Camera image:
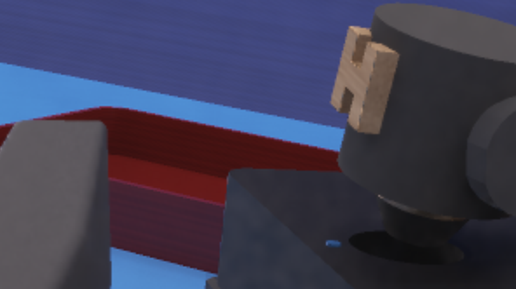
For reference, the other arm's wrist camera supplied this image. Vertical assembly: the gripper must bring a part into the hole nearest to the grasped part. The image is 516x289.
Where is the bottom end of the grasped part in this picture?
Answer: [414, 233]
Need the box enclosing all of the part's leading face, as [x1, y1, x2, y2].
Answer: [384, 220, 445, 247]
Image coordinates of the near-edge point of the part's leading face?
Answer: [412, 244]
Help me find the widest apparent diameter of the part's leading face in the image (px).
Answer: 63 px
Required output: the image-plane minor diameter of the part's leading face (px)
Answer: 21 px
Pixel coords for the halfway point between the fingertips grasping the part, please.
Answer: [414, 134]
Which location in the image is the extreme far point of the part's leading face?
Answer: [416, 223]
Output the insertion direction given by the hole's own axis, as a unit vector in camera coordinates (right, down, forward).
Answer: [-0.10, 0.96, 0.27]
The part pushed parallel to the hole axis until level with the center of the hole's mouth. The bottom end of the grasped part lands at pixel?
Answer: [413, 241]
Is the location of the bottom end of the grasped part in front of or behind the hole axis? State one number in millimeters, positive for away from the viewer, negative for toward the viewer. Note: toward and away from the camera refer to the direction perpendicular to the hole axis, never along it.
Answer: 3.7
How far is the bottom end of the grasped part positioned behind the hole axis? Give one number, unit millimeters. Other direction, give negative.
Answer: 3.7
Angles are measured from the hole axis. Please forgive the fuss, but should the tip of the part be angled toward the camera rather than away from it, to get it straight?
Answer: Yes
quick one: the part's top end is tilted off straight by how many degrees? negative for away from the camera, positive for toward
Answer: +6°
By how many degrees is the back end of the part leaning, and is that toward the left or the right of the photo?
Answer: 7°, toward the right.
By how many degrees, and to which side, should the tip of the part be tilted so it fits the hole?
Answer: 7° to the right
